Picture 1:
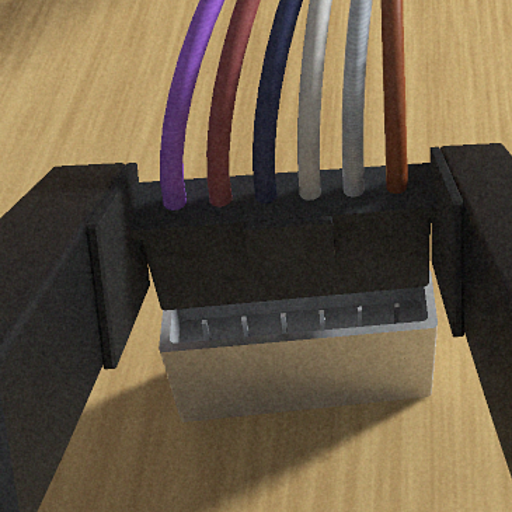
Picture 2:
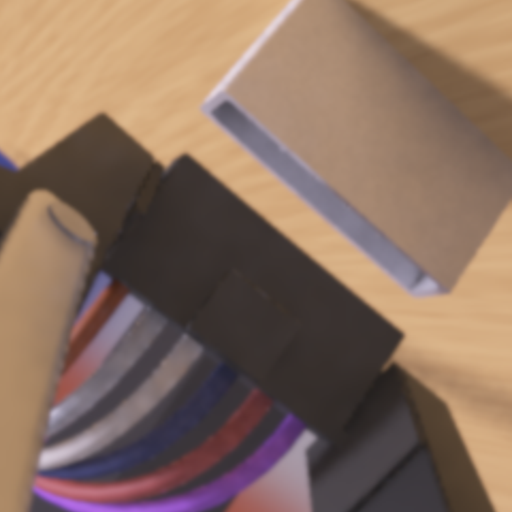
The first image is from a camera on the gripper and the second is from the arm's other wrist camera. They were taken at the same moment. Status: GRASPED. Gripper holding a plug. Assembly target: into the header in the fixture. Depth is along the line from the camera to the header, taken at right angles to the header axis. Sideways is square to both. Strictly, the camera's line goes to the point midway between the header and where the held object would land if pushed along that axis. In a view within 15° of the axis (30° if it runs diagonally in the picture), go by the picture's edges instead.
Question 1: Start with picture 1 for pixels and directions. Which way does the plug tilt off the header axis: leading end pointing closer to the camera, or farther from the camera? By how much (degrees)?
closer, 4°

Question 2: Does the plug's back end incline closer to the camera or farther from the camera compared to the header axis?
farther

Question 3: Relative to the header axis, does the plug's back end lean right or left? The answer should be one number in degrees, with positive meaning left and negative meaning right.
+1

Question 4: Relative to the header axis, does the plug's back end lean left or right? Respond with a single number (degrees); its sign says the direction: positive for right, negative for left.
-1

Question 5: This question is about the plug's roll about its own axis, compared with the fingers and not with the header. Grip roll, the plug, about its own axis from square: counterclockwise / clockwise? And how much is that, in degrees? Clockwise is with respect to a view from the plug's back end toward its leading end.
0°
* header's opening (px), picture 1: (301, 308)
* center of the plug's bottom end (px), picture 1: (298, 277)
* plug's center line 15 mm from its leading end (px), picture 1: (290, 208)
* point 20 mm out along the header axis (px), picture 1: (294, 228)
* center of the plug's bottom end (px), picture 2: (290, 247)
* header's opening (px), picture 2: (324, 201)
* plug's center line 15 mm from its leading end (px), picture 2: (225, 337)
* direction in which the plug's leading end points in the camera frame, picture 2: [0.53, -0.77, 0.35]
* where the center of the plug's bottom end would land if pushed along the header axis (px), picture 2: (324, 201)
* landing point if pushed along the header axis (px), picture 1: (301, 308)
